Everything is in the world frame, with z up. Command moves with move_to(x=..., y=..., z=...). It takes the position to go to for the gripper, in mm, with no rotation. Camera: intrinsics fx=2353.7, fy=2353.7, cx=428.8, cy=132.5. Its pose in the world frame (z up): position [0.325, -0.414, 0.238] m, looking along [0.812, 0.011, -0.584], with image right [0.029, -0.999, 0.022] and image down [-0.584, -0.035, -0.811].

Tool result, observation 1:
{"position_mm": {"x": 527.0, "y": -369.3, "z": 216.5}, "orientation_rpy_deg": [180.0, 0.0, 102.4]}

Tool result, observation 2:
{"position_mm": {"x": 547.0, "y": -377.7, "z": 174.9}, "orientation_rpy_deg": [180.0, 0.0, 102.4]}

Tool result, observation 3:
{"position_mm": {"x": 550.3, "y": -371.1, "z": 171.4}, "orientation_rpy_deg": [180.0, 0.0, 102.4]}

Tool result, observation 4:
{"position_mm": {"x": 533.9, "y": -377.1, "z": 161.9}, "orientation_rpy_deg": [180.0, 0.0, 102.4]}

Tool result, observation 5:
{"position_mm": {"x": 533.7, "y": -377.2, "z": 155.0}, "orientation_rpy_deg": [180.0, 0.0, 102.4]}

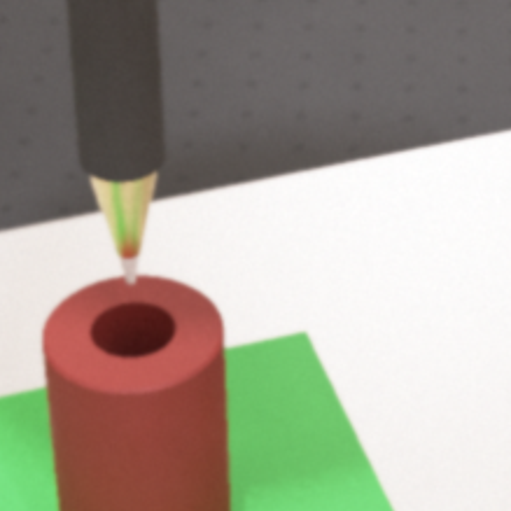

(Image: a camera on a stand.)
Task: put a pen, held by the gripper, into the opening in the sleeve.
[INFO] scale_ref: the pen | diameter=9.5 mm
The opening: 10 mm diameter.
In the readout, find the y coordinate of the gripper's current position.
-377.2 mm
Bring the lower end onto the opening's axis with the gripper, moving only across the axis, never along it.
move_to(x=533.6, y=-377.1, z=155.0)
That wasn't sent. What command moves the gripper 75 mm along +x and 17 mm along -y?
move_to(x=608.7, y=-394.2, z=155.0)
